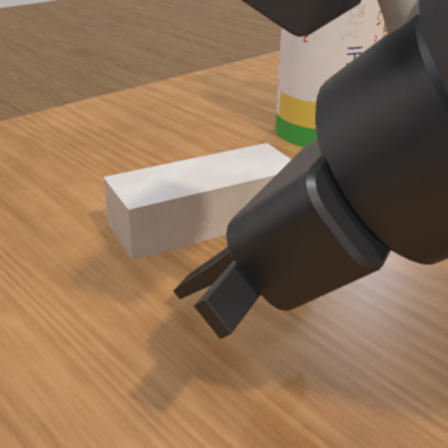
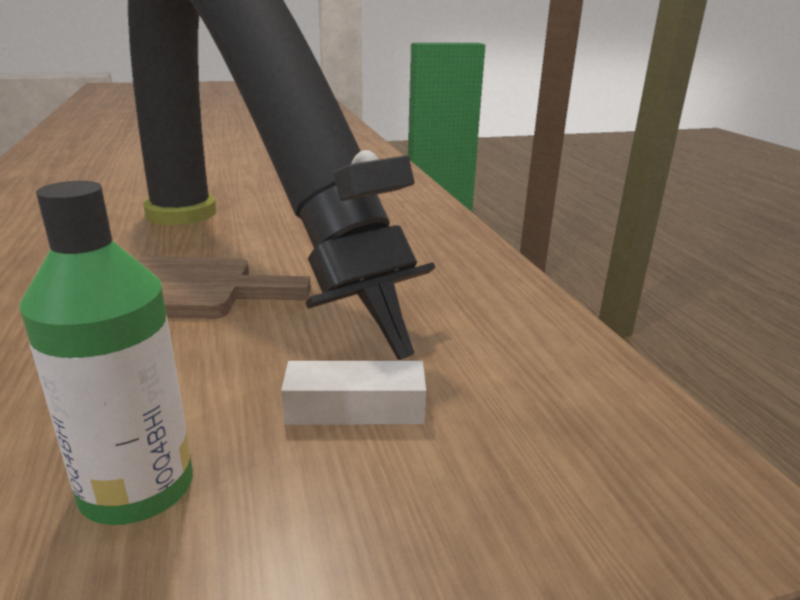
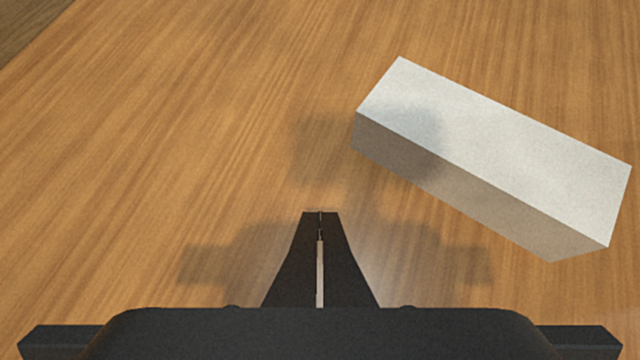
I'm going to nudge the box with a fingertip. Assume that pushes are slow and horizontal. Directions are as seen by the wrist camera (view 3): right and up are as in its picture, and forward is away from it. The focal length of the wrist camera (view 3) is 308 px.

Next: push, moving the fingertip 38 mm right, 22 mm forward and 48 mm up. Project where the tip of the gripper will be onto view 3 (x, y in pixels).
[397, 113]

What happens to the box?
It slides, and turns clockwise by about 25° (seen from above).

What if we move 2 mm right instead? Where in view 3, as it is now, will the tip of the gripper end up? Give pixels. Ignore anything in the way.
[324, 216]

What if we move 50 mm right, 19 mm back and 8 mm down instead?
[460, 245]

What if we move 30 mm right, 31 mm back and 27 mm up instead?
[415, 144]

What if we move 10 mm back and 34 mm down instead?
[320, 305]
